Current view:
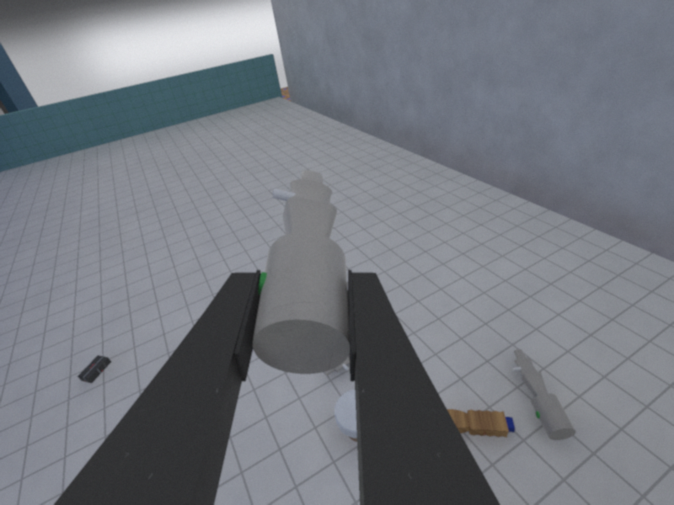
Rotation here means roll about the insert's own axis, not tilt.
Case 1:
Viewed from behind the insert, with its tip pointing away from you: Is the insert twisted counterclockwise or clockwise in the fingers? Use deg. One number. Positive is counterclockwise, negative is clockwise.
-15.4
